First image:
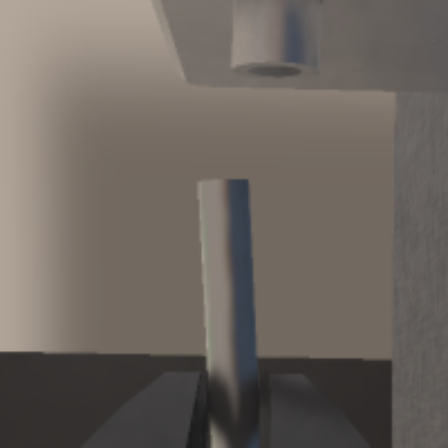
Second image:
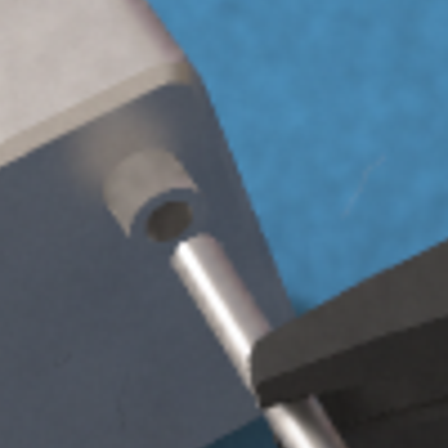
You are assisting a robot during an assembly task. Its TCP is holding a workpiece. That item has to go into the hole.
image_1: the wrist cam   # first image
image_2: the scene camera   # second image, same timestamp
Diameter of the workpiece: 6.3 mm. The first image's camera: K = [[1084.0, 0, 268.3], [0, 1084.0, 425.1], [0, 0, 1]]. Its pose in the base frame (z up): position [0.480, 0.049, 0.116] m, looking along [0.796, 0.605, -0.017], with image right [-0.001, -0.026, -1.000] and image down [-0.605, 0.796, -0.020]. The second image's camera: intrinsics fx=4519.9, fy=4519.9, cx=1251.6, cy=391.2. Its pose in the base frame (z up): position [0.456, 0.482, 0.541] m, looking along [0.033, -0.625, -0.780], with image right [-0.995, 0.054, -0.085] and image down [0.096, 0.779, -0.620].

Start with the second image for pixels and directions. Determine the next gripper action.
Swing the workpiece's tail end 2° to the right and 4° nearer to the camera, pivoting on its tip. Move the workpiece 6.2 mm further from the camera. Then guide it straight in.
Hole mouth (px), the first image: (275, 71)
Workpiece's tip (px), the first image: (223, 180)
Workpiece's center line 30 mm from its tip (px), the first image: (235, 421)
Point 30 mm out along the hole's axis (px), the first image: (270, 318)
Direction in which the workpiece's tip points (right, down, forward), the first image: [-0.04, -0.99, -0.15]
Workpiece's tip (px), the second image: (196, 254)
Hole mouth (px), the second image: (169, 221)
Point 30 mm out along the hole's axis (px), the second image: (268, 366)
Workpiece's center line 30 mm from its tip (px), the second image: (296, 416)
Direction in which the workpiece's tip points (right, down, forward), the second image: [-0.53, -0.68, 0.51]
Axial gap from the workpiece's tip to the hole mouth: 13.2 mm
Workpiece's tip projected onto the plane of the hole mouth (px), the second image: (153, 191)
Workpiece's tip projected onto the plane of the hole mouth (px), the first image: (225, 70)
